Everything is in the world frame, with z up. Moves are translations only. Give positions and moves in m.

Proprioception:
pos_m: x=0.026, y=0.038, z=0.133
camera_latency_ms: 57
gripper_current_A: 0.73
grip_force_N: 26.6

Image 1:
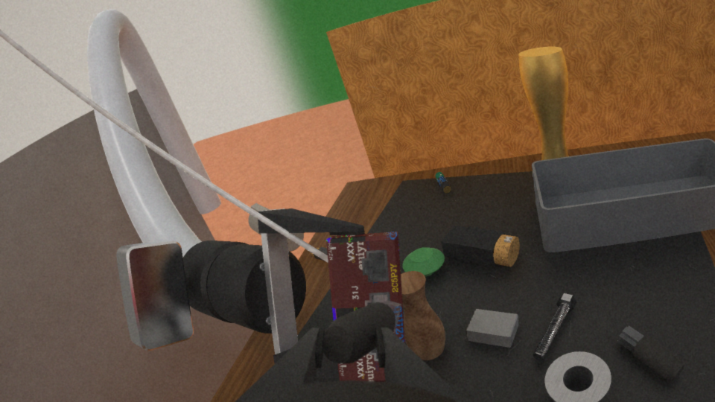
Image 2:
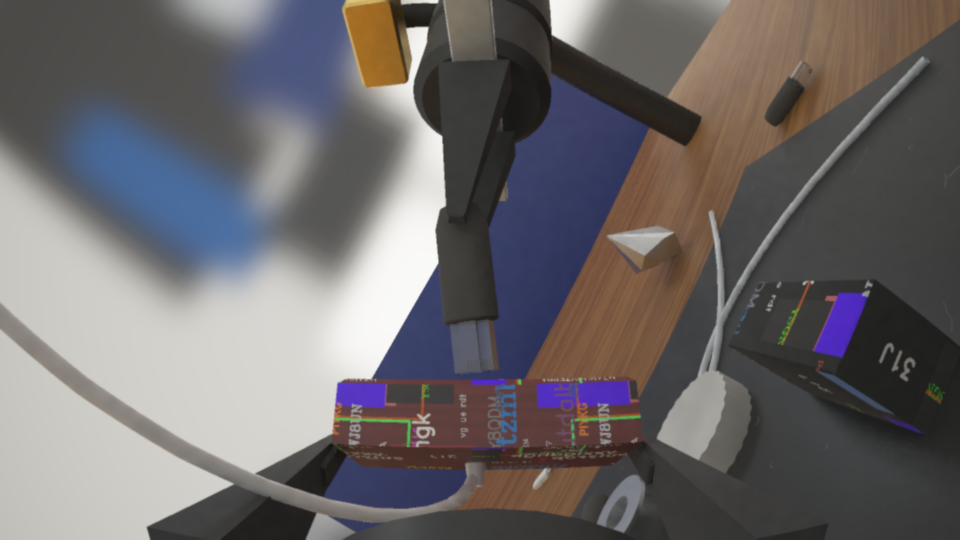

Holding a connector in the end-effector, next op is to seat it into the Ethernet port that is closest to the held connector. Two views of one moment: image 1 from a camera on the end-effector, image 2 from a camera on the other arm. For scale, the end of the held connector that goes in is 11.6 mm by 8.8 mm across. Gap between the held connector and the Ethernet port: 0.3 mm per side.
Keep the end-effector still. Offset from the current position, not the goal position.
x=0.000, y=0.000, z=0.000
